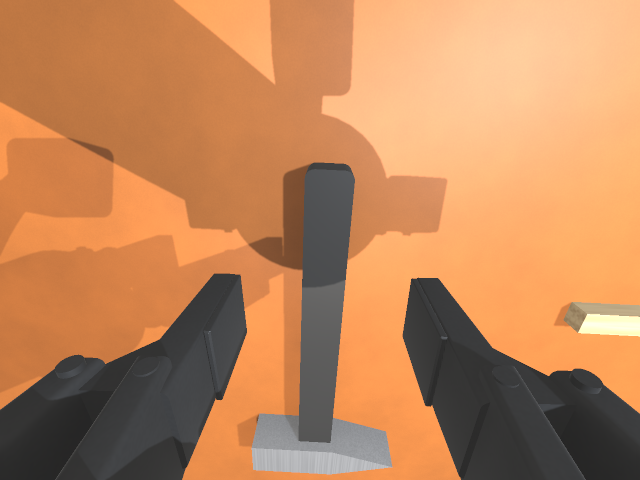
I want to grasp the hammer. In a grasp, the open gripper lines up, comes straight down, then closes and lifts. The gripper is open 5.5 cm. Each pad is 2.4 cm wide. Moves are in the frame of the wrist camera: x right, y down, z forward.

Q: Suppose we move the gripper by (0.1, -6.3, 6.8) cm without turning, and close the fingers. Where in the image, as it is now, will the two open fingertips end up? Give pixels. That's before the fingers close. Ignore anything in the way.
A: (277, 168) and (373, 169)

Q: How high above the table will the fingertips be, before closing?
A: 1.0 cm

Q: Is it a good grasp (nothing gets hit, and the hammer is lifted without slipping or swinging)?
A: No.
